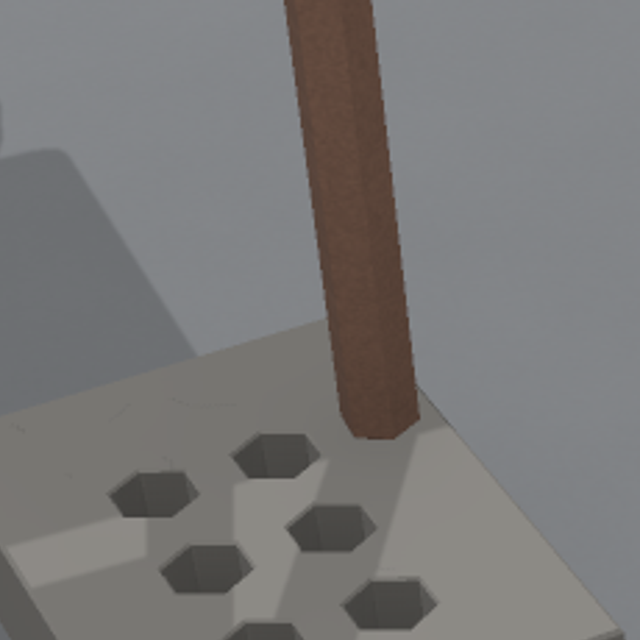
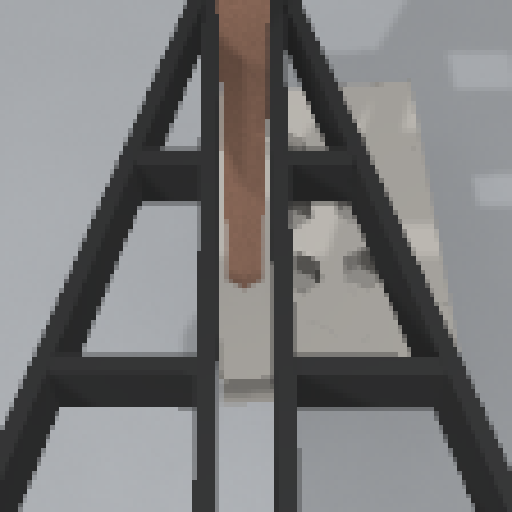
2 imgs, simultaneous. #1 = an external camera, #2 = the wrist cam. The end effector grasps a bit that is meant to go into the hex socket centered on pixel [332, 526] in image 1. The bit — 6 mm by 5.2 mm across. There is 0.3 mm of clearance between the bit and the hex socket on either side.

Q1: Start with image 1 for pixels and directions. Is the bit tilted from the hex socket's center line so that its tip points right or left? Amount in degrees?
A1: left, 0.7°
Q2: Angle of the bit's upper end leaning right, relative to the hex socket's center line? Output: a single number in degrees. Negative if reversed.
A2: 0.7
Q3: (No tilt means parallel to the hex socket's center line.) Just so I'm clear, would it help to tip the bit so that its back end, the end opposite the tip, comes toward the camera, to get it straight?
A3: No
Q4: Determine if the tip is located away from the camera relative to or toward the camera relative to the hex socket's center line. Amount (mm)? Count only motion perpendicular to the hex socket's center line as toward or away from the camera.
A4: away, 12 mm
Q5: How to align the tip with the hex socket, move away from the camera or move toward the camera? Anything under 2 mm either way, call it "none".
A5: toward
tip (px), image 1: [380, 421]
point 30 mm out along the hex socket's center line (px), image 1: [272, 155]
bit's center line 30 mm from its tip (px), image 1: [335, 64]
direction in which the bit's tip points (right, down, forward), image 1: [-0.02, 0.71, 0.70]
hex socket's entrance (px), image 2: [292, 207]
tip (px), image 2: [244, 272]
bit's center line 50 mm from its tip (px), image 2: [243, 78]
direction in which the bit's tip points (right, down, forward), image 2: [0.04, 0.57, 0.82]
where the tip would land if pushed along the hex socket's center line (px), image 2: [244, 272]
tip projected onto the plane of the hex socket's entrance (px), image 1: [381, 424]
